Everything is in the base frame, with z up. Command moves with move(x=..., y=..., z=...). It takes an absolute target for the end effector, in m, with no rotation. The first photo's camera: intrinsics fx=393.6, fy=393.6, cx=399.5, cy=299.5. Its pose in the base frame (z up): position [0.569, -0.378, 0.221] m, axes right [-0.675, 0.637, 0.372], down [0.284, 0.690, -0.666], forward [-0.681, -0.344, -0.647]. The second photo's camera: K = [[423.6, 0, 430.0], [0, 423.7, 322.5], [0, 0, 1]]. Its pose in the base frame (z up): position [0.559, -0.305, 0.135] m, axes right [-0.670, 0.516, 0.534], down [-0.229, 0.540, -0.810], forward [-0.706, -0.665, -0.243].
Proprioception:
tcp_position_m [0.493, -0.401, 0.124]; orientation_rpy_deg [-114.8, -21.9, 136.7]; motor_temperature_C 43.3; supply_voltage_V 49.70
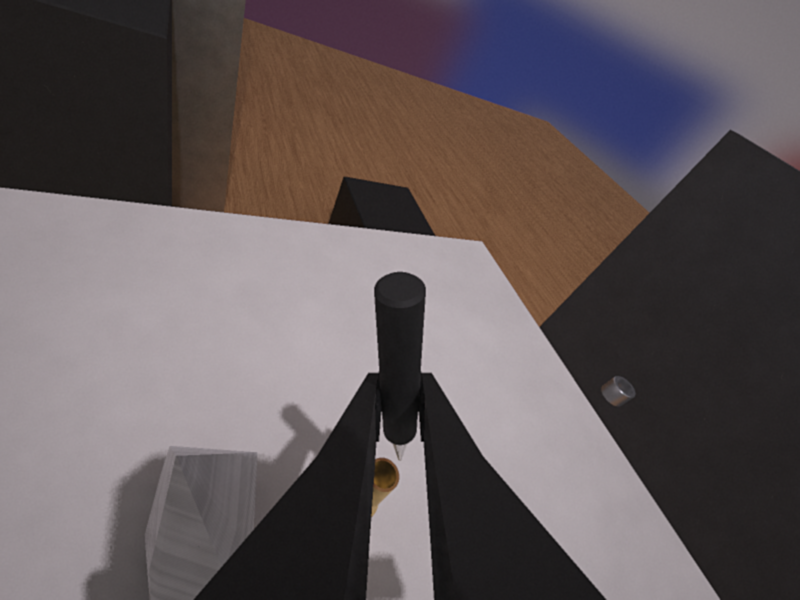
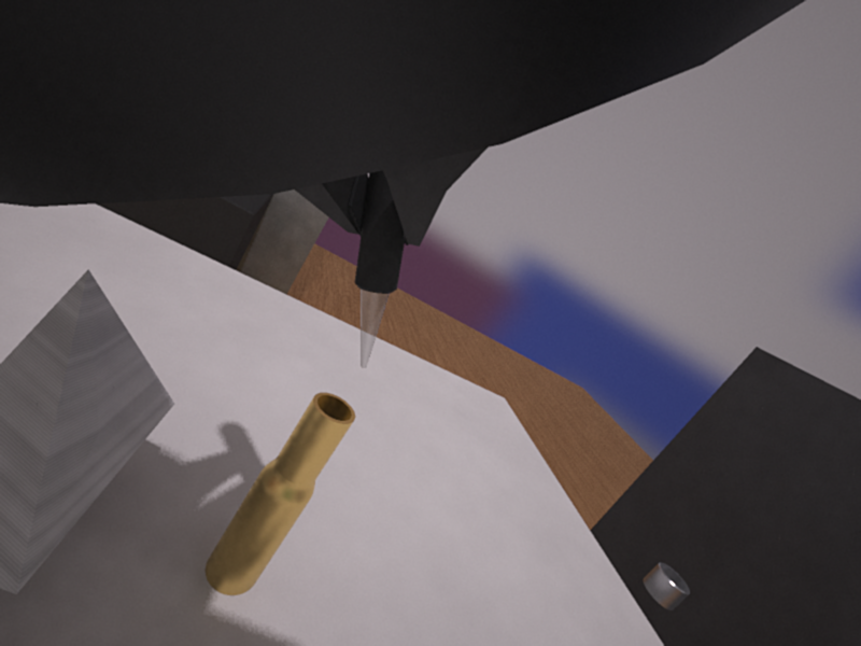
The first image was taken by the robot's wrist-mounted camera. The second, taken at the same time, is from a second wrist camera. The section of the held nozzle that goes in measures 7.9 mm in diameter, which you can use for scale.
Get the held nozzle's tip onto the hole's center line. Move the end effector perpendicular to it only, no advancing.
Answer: move(x=0.494, y=-0.401, z=0.124)
